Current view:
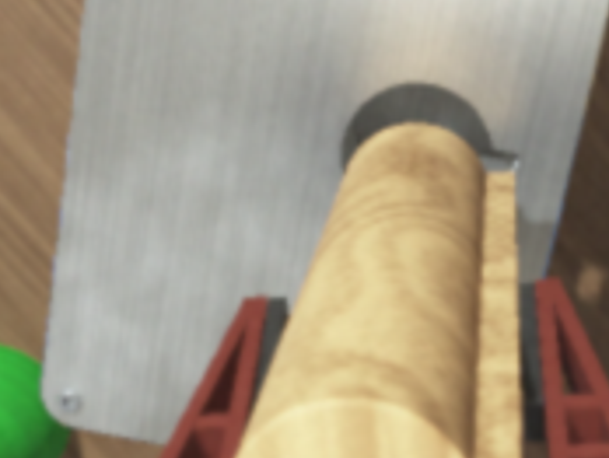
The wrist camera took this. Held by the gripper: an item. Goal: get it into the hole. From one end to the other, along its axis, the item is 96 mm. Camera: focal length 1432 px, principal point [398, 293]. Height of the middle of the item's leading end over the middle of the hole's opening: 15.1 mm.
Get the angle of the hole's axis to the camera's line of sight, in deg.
15°

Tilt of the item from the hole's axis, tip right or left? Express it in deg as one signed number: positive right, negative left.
+1

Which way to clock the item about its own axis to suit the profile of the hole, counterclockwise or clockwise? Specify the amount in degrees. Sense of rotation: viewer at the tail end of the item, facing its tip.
clockwise, 16°

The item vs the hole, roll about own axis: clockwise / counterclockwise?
counterclockwise

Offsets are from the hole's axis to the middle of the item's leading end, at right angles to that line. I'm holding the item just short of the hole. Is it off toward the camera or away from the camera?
It's off away from the camera.

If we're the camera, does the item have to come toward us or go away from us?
toward us

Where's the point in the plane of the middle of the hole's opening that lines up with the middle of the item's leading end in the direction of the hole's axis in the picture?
[420, 168]

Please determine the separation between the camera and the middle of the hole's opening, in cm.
22.6 cm

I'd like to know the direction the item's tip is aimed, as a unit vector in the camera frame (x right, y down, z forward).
[0.07, -0.35, 0.94]

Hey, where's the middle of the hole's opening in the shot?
[416, 157]

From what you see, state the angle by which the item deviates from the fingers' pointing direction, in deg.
19°

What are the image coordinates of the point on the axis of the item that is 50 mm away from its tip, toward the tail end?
[391, 318]

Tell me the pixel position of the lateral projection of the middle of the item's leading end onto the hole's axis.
[412, 183]

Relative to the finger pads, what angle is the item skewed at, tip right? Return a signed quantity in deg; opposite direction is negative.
+1

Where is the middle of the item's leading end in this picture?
[416, 195]
